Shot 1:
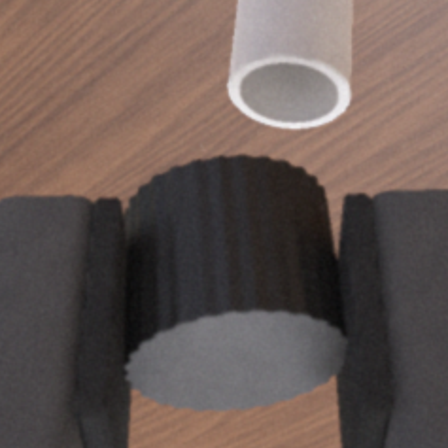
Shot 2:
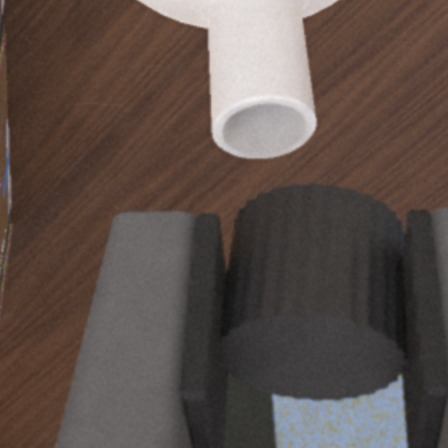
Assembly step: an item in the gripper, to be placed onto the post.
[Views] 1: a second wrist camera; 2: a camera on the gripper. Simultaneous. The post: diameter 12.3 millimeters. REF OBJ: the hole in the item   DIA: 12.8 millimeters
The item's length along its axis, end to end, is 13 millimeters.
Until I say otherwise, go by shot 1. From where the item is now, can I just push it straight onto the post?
No. Tilt the item's rear end 10° to the left, pivoting on its leading end. Move the item 4.9 mm to the right. Then guide it straight on.
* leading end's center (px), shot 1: [226, 211]
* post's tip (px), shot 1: [289, 93]
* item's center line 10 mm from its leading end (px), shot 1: [235, 323]
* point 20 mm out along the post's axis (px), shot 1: [275, 292]
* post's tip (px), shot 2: [264, 129]
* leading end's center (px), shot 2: [319, 231]
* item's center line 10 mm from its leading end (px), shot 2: [313, 325]
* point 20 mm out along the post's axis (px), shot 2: [279, 297]
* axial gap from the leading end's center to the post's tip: 13.2 mm
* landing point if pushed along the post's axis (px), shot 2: [306, 127]
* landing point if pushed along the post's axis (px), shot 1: [239, 87]

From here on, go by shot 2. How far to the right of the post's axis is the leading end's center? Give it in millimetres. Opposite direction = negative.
4.9

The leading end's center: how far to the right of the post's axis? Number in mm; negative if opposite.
4.9
